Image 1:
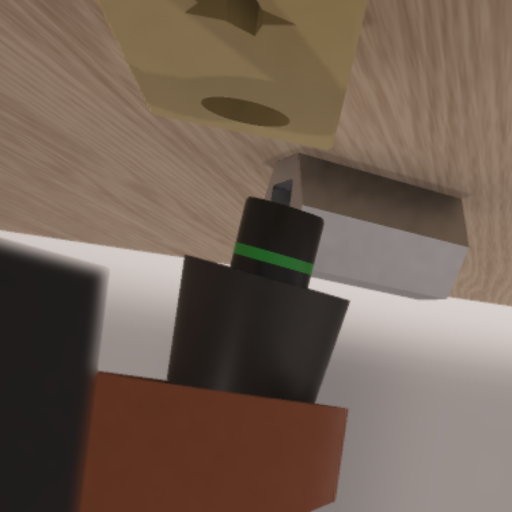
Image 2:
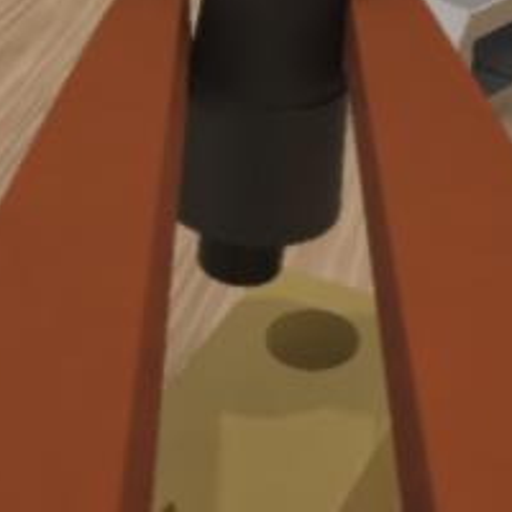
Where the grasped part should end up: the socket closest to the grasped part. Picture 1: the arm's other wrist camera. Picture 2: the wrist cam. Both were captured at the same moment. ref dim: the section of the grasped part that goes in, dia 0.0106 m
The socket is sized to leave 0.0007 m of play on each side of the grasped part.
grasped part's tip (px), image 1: (286, 208)
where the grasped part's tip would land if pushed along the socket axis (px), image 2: (241, 348)
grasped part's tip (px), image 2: (238, 263)
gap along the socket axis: 13 mm

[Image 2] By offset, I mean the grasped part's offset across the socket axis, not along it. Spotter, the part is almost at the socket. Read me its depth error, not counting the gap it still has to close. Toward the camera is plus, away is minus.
+2 mm

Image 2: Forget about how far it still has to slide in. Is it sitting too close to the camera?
Yes
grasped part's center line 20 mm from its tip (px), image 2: (258, 116)

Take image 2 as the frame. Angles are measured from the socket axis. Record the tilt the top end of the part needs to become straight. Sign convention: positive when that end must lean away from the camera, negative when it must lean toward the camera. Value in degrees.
-2.5°

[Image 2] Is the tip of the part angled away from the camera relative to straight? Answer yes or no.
no

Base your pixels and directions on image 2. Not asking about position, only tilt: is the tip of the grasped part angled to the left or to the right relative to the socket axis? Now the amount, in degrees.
left, 8.1 degrees
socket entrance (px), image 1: (245, 112)
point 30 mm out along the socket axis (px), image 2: (310, 130)
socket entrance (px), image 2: (312, 338)
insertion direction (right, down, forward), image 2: [0.03, 0.93, 0.35]
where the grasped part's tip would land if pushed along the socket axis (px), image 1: (299, 112)
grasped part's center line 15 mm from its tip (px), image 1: (259, 317)
